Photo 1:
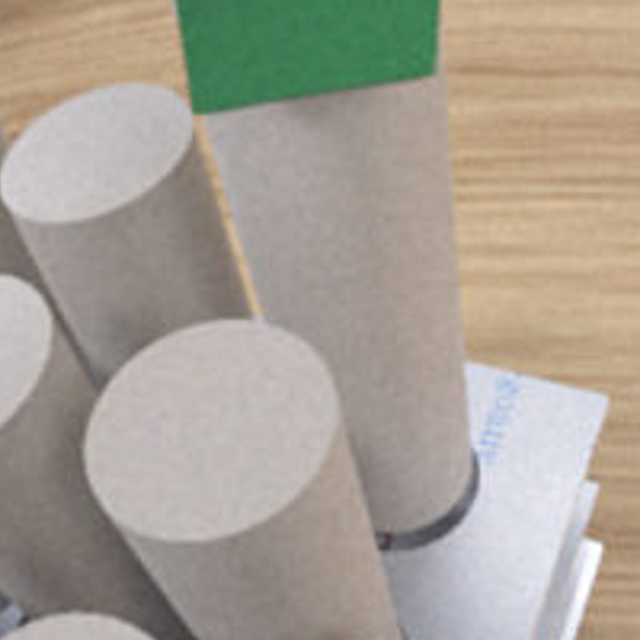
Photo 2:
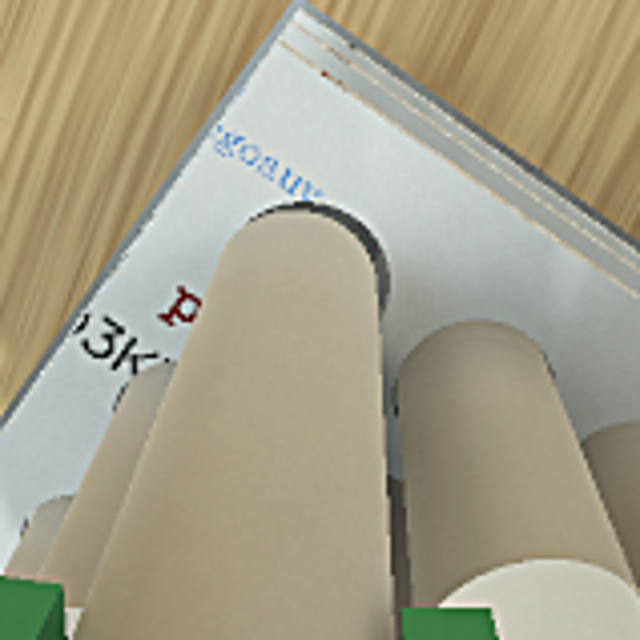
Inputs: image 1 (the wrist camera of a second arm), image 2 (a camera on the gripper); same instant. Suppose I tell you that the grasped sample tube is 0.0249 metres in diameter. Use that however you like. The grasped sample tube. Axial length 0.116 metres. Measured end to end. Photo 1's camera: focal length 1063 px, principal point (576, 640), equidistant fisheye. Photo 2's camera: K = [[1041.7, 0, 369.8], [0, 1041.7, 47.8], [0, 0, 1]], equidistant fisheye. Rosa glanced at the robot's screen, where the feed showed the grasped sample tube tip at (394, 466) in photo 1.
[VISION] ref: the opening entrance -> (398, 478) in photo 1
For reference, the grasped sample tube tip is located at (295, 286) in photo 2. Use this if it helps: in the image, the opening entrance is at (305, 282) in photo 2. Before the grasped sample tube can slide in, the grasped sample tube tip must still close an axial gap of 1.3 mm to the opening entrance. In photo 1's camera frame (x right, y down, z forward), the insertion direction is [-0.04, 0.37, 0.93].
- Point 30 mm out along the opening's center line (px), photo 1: (375, 365)
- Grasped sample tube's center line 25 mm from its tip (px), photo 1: (375, 373)
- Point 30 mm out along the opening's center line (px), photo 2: (294, 364)
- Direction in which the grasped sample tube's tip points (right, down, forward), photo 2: [-0.01, -0.13, 0.99]
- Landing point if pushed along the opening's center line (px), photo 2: (295, 283)
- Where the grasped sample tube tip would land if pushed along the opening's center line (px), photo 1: (395, 470)

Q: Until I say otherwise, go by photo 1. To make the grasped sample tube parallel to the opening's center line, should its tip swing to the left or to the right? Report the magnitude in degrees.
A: 0 deg

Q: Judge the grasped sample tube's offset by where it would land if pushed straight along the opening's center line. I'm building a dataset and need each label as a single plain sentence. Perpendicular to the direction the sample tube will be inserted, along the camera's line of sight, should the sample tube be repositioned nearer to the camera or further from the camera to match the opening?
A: It should be repositioned nearer to the camera.

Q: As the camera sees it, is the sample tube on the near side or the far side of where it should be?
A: the far side

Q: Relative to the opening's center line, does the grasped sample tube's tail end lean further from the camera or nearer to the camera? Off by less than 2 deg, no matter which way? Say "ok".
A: ok

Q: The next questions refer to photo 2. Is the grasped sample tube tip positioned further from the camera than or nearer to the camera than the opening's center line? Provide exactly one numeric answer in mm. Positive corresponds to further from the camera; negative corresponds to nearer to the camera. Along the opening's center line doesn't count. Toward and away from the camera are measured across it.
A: 0
